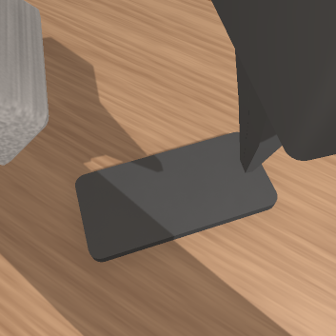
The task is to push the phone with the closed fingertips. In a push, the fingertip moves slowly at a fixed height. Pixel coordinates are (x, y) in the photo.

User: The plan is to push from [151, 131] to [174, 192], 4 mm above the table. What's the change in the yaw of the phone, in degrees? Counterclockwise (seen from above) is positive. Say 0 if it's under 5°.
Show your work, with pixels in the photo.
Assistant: In the photo, it goes mostly down.
The center of mass is at [174, 191].
The push's line passes through the center of mass.
Pushing down, through the center of mass, slides it with almost no turn.
Answer: 0
